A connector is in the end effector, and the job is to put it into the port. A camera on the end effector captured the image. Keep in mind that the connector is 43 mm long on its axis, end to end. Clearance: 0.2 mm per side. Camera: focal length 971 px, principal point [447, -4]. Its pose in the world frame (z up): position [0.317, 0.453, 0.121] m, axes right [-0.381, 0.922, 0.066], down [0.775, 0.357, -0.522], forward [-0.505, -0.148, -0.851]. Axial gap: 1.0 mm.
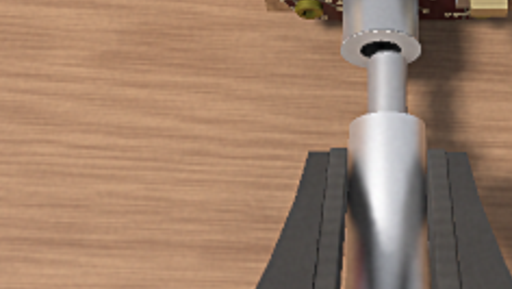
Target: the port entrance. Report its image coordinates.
[380, 50]
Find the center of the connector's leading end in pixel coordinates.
[387, 56]
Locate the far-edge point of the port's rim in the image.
[380, 59]
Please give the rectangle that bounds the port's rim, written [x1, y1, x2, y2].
[360, 40, 401, 59]
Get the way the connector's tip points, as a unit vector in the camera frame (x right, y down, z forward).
[-0.03, -0.85, 0.52]
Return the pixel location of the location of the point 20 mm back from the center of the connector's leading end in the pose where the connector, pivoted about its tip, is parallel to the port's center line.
[389, 191]
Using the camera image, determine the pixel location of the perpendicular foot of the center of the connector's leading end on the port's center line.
[380, 56]
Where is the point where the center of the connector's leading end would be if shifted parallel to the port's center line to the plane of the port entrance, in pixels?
[387, 50]
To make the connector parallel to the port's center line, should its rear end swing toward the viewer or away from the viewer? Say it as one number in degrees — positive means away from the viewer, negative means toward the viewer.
0
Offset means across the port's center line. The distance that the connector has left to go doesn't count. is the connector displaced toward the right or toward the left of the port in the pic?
toward the right
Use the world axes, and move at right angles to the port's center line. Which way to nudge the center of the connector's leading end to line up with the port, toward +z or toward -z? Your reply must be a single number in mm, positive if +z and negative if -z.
0
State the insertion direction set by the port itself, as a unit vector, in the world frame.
[-0.91, -0.42, 0.00]
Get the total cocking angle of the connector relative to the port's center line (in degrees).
1
